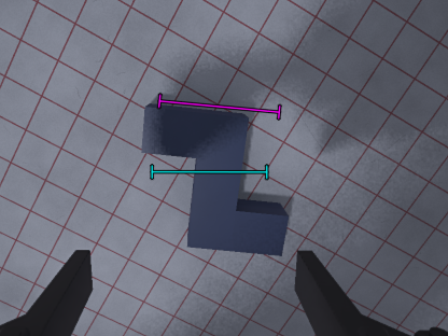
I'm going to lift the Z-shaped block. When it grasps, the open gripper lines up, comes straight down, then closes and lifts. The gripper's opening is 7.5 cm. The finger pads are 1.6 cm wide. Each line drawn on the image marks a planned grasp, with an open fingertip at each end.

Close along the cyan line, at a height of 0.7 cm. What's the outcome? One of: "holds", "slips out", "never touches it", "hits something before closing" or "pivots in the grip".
holds
